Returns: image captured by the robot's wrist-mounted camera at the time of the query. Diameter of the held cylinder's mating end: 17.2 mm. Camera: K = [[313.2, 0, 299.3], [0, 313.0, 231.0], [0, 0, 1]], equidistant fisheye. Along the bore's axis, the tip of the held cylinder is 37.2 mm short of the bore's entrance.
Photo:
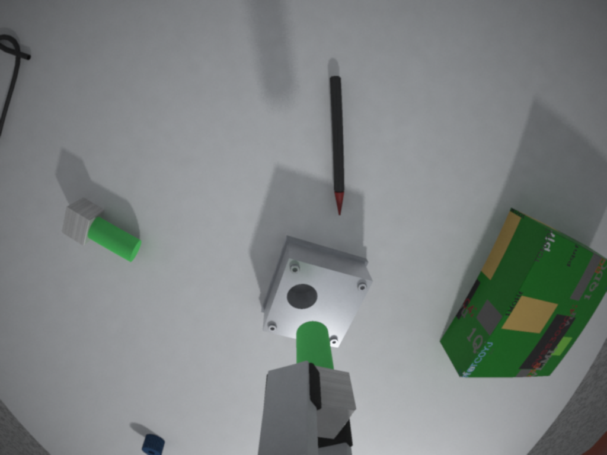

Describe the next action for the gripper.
Tilt the held cylinder's rear end 3° away from the camera, pivoting on its tip. Move the held cylinder 4 mm left and 1 mm away from the camera. Then push it straight in.

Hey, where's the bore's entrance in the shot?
(302, 296)

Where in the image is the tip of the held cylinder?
(312, 333)

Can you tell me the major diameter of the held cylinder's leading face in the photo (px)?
32 px

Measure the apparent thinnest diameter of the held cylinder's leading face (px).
25 px

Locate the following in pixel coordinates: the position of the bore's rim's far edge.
(303, 309)

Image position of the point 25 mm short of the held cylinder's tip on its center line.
(314, 366)

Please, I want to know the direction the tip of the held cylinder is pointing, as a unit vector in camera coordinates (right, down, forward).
[-0.01, -0.33, 0.94]

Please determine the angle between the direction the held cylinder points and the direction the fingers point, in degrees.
7°

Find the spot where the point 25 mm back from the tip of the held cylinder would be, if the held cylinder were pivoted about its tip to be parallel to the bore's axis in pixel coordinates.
(316, 368)

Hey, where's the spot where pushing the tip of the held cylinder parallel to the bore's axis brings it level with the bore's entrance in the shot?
(307, 294)
